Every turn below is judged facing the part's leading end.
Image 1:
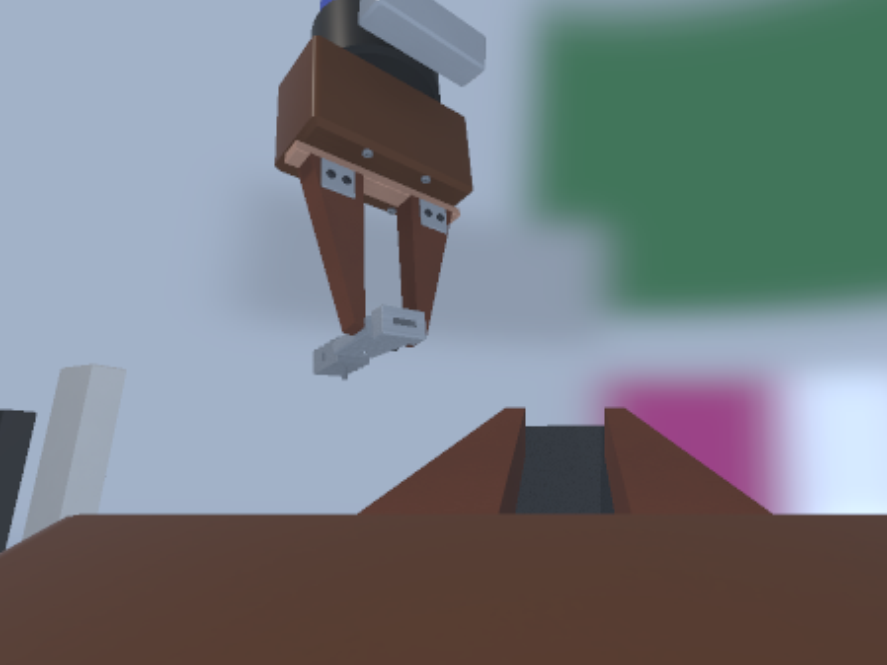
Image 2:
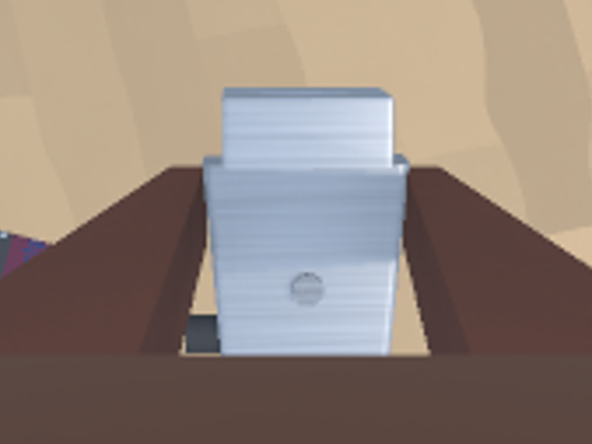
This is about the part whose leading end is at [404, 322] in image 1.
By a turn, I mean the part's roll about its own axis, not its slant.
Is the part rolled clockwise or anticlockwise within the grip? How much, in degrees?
4 deg anticlockwise
